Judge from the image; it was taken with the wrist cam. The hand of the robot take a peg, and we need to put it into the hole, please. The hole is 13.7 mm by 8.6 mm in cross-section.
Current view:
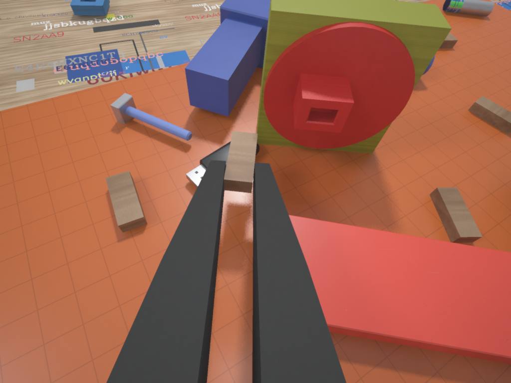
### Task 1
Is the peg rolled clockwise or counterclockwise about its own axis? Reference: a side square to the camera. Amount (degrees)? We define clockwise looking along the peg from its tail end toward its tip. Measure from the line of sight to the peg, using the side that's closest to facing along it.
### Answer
3° counterclockwise
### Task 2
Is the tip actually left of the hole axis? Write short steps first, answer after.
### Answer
Tip at [244, 138], hole at [322, 116]
Gap along the axis ≈ 3.9 mm
Pushed straight in, it lands at [245, 132]
Its miss has a component of 77.5 px left
Scale that way ≈ 1.9 px/mm
Offset = 77.5 / 1.9 = 40.8 mm
Answer: yes
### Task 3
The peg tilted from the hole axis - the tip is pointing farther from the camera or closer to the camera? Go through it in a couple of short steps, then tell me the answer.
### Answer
Tip at [244, 138]
30 mm back along its center line: [238, 180]
If it were straight, that would be at [241, 183]
The difference has a component of 2.7 px closer to the camera
At about 1.23 px/mm, that's 2.7 / 1.23 = 2.2 mm
Its tail end leans asin(2.2 / 30) = 4° that way, so its tip points farther from the camera
Answer: farther
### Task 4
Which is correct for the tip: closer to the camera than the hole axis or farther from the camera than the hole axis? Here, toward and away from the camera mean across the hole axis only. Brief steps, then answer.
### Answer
Tip at [244, 138], hole at [322, 116]
Gap along the axis ≈ 3.9 mm
Pushed straight in, it lands at [245, 132]
Its miss has a component of 13.4 px farther from the camera
Scale that way ≈ 1.4 px/mm
Offset = 13.4 / 1.4 = 9.6 mm
Answer: farther
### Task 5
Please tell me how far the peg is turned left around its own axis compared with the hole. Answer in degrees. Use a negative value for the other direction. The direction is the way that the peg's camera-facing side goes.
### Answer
0
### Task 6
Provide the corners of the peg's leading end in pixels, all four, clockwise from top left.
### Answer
[232, 130], [257, 133], [256, 144], [232, 142]
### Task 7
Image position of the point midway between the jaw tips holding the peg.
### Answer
[239, 169]
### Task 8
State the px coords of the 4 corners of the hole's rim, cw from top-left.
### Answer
[311, 108], [338, 111], [333, 124], [307, 121]
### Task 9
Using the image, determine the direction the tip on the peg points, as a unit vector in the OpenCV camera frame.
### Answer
[0.08, -0.79, 0.61]
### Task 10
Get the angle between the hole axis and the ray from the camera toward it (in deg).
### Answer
43
